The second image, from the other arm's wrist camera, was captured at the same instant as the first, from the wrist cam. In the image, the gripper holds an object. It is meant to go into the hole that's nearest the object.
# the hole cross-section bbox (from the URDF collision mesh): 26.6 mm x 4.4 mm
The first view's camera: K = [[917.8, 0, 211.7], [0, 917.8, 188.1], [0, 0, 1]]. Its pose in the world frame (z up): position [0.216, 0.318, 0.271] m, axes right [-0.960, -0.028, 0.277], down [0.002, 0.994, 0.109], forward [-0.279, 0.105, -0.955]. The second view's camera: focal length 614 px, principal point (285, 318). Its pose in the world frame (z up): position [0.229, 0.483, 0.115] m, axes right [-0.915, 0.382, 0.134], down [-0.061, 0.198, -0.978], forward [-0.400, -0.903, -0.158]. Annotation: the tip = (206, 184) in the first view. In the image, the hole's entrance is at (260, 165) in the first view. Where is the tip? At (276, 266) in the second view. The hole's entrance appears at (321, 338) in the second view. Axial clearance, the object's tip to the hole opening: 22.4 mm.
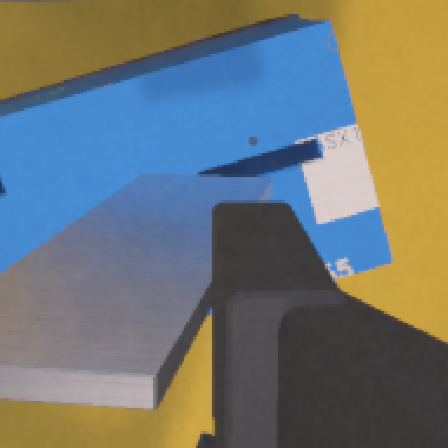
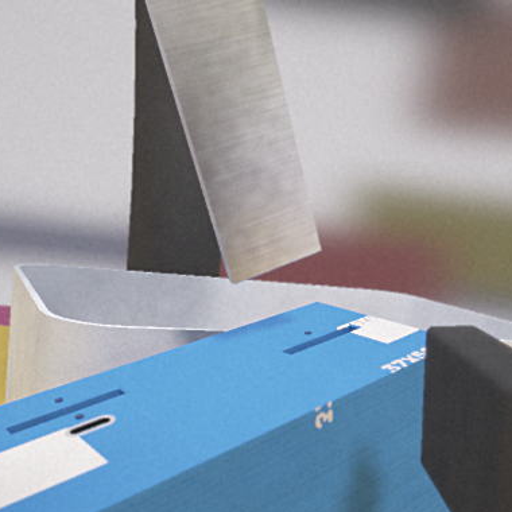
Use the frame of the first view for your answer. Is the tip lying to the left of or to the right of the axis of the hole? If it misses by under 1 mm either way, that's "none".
Left
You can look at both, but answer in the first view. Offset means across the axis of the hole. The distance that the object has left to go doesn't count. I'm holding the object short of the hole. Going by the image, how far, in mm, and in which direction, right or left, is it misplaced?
12.2 mm, left
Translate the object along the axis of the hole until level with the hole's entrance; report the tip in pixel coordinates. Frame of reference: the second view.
(281, 346)
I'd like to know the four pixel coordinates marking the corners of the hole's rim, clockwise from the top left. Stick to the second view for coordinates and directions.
(280, 349), (349, 324), (360, 327), (291, 353)
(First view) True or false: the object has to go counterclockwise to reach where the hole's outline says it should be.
True.
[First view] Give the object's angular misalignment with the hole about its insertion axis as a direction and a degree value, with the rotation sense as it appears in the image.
clockwise 16 deg
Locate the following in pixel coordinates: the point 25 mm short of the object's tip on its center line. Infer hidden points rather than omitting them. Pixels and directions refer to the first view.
(181, 210)
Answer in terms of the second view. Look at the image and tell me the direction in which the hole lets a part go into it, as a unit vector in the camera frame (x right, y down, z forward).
[0.06, 0.94, 0.32]
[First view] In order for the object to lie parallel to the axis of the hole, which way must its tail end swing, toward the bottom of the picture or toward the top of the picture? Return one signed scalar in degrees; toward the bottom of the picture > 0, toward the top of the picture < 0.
0
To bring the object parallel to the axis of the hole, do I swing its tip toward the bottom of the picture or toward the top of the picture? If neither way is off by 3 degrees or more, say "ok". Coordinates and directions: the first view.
ok
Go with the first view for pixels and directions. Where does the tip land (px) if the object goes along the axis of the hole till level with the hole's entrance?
(203, 165)
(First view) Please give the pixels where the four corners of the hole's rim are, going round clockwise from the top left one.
(198, 172), (316, 138), (321, 157), (204, 192)
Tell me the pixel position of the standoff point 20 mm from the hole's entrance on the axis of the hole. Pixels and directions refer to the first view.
(268, 181)
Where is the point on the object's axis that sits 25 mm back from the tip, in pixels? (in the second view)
(251, 171)
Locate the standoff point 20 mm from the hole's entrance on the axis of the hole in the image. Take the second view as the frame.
(318, 268)
